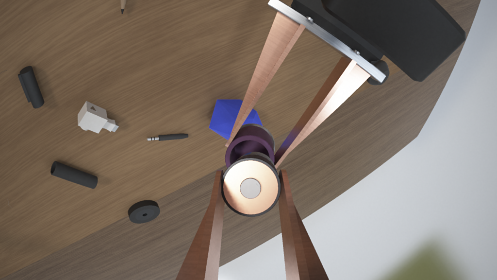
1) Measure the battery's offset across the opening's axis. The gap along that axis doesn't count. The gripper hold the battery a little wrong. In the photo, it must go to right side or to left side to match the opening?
Left side

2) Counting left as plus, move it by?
4 mm

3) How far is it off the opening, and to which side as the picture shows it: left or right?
4 mm to the right

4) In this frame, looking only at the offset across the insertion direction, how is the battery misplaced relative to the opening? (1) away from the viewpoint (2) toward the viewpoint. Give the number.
1

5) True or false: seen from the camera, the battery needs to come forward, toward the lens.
True

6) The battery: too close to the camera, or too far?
Too far

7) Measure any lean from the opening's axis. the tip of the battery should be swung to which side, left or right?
left

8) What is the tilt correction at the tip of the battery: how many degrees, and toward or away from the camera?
14° toward the camera

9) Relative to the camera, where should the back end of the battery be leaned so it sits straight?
Away from the camera
